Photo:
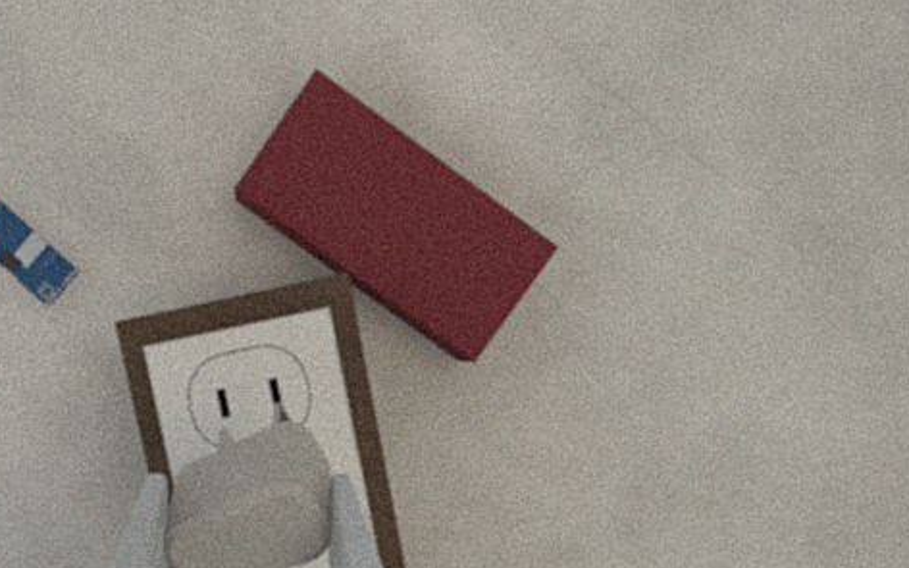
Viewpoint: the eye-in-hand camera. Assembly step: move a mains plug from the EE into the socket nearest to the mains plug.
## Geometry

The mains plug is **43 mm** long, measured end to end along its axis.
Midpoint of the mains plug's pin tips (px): (257, 427)
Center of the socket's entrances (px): (249, 397)
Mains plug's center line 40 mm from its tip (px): (247, 535)
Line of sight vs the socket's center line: 2.8°
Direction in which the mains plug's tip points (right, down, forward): [0.05, -0.52, 0.85]
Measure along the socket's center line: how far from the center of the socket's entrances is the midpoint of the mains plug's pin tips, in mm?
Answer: Can't tell exactly when looking along the axis: about 24 to 50 mm. A look from the side would help.
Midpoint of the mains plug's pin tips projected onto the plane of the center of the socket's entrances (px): (256, 416)
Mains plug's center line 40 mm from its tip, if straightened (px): (257, 445)
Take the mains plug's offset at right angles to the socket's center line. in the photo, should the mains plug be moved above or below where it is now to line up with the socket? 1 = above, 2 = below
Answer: 1
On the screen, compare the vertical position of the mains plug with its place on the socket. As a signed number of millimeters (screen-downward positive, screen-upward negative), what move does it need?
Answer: -4.4 mm
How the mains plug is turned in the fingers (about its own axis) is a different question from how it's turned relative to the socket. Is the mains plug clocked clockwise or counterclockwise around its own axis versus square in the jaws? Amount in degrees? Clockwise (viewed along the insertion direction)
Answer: Counterclockwise, 28.6°
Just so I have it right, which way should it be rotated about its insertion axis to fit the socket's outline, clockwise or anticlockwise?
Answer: Clockwise
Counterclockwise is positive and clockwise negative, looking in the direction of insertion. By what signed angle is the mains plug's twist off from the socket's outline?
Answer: +16.3°
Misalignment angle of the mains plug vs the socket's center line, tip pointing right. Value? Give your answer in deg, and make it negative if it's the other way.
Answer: 2.7
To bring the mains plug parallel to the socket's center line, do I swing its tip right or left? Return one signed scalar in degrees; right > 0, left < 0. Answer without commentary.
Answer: -2.7
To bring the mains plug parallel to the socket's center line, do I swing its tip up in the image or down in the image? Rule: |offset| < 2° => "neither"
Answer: Down
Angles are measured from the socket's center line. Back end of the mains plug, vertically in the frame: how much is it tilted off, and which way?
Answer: 24.0°, down
